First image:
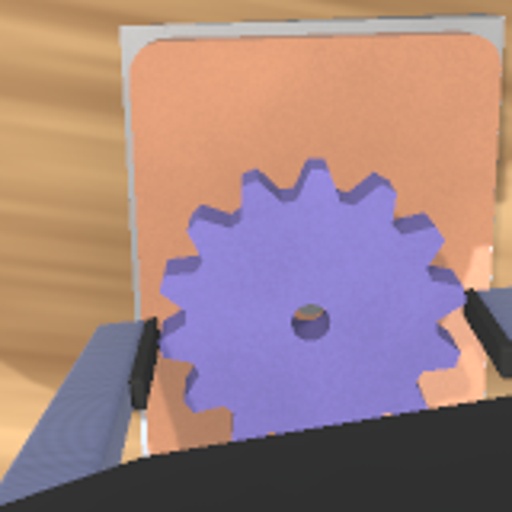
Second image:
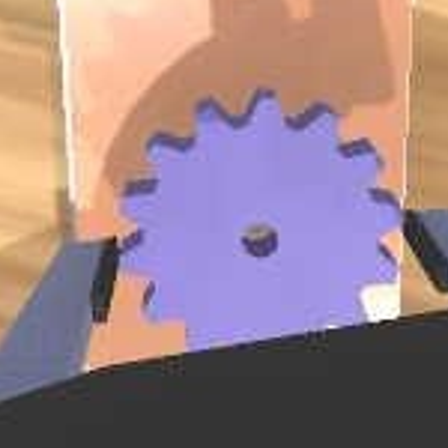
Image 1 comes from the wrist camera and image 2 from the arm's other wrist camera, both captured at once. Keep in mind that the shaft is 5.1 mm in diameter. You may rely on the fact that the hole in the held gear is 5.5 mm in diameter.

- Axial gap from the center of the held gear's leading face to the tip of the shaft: 1.5 mm
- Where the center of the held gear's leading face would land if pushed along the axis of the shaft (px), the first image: (306, 300)
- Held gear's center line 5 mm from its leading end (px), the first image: (309, 314)
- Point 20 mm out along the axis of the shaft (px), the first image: (320, 346)
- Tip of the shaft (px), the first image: (310, 299)
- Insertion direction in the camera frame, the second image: [0.02, -0.30, 0.95]
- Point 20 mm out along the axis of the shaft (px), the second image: (260, 263)
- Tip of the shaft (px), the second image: (252, 220)
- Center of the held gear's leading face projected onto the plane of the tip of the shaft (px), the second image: (256, 219)
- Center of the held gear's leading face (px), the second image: (256, 222)
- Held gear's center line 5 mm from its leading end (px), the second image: (258, 232)
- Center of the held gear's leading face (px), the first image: (307, 303)
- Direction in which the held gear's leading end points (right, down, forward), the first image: [0.02, -0.30, 0.95]
